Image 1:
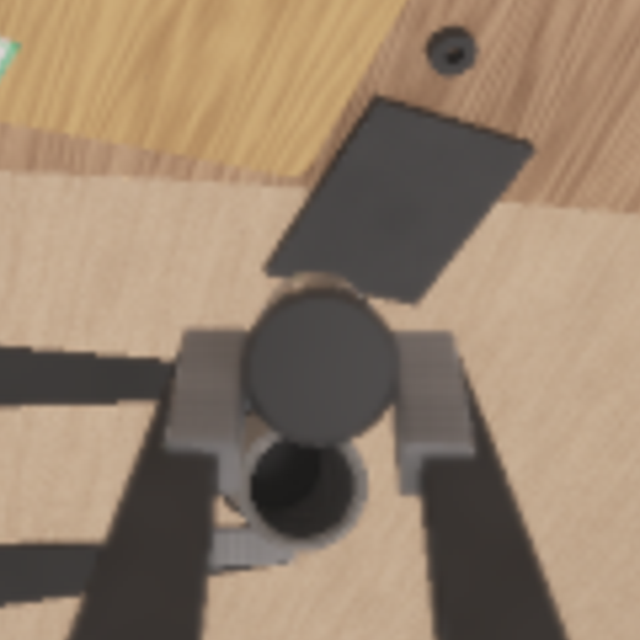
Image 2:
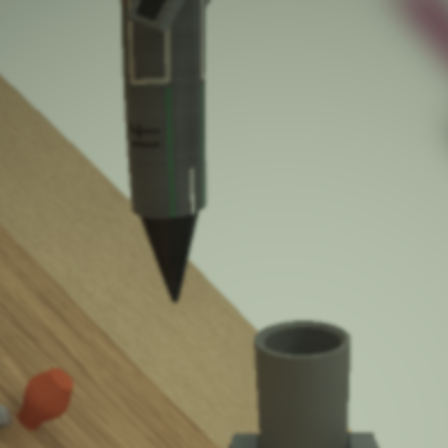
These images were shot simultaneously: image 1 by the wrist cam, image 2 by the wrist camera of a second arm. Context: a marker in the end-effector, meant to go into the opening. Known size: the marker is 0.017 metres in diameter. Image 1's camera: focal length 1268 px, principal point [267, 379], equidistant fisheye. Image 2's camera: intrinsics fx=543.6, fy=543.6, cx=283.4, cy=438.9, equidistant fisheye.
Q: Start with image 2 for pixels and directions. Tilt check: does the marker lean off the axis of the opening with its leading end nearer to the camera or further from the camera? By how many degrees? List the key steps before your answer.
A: If it were straight, the marker would be seen about 72° from end-on
It's seen about 62° from end-on
Its rear end leans 72 - 62 = 10° nearer to the camera, so its leading end points further from the camera
Answer: further, 10 deg

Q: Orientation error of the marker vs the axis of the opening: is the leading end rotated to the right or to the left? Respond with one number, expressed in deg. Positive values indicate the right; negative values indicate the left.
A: -3

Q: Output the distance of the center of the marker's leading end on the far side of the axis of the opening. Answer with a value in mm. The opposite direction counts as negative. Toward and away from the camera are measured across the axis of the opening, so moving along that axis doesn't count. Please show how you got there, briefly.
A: Leading end at [175, 301], opening at [302, 337]
Gap along the axis ≈ 10.3 mm
Pushed straight in, it lands at [179, 339]
Its miss has a component of 6.5 px further from the camera
Scale that way ≈ 1.53 px/mm
Offset = 6.5 / 1.53 = 4.2 mm
Answer: 4.2
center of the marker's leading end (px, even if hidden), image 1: [314, 316]
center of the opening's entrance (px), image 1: [303, 487]
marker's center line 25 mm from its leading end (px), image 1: [315, 326]
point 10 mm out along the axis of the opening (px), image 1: [312, 494]
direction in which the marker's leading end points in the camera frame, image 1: [0.03, -0.11, 0.99]
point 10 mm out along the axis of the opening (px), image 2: [302, 299]
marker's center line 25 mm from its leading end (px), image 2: [169, 205]
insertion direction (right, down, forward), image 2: [0.03, 0.83, 0.55]
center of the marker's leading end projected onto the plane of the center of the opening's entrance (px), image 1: [305, 316]

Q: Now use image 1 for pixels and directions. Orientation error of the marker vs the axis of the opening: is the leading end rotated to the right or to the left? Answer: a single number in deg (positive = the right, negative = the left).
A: 9

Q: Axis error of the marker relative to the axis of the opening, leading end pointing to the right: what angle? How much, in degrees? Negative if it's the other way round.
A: 9
